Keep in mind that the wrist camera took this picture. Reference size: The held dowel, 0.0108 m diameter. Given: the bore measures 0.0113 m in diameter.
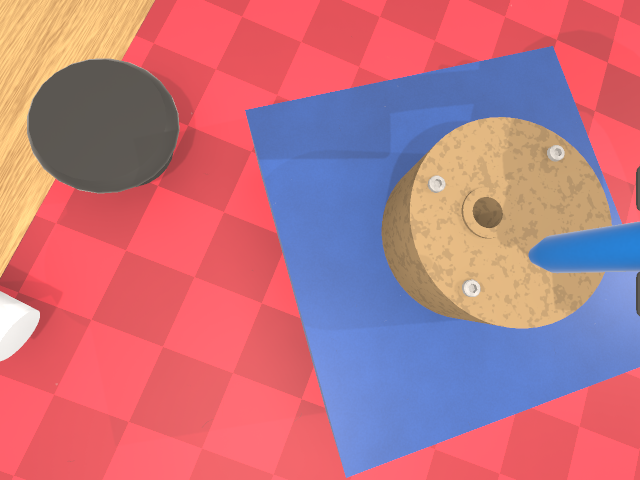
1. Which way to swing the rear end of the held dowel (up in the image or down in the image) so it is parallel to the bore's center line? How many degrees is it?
2.4 degrees up

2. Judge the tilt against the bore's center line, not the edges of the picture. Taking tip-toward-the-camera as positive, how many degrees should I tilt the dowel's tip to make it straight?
-2.8 degrees

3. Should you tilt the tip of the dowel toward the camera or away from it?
away
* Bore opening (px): (487, 212)
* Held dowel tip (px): (536, 255)
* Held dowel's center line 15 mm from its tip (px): (583, 251)
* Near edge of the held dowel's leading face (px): (528, 257)
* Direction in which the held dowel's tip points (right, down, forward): [-0.16, 0.11, 0.98]
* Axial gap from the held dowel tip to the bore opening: 15.1 mm
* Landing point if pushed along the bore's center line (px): (504, 260)
